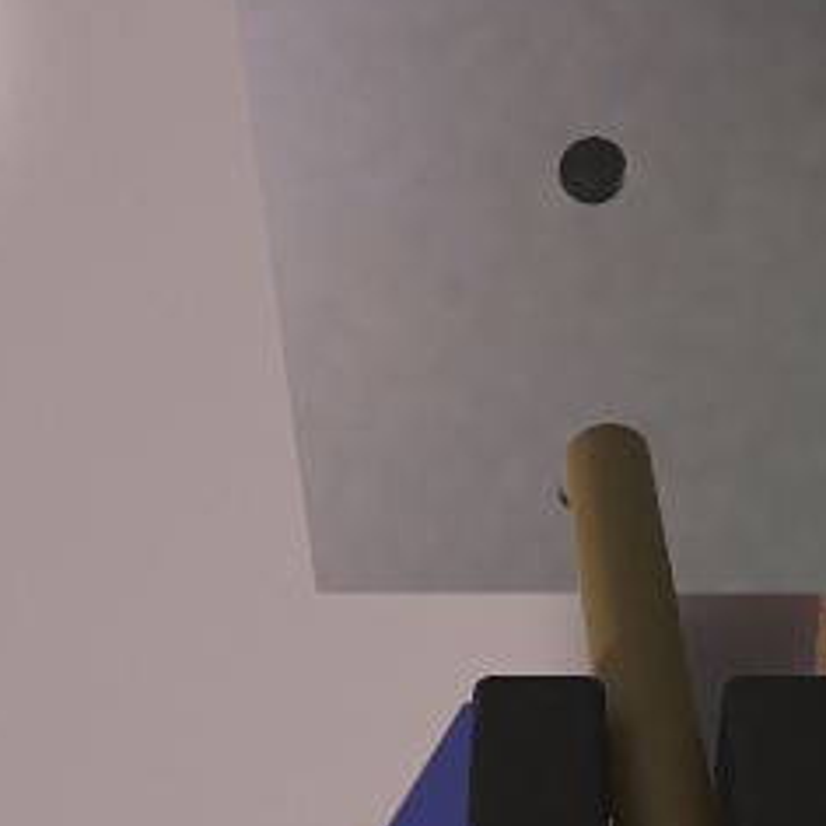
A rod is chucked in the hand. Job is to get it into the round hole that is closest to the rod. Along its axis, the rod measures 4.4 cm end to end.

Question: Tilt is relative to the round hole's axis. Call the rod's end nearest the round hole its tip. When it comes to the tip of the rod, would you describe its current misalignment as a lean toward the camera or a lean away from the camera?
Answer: Toward
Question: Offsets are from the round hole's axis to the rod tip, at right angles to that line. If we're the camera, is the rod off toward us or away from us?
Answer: toward us
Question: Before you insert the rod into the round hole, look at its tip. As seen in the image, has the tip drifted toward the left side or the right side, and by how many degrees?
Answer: The left side, 4 degrees
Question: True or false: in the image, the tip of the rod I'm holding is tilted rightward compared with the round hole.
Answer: False
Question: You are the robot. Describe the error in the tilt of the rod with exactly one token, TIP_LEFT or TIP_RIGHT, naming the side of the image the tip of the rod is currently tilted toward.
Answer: TIP_LEFT
